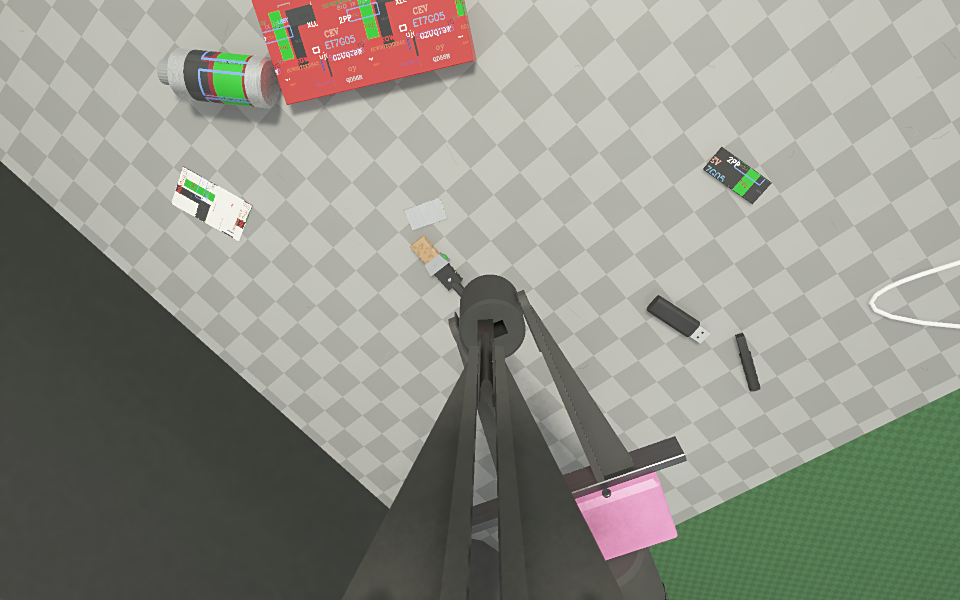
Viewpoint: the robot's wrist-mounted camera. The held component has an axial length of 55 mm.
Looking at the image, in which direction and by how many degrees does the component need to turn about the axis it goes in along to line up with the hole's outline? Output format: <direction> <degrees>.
counterclockwise 19

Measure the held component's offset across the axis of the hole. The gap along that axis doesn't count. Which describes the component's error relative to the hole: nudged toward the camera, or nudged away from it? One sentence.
It's nudged toward the camera.

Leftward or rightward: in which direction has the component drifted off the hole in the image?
Leftward
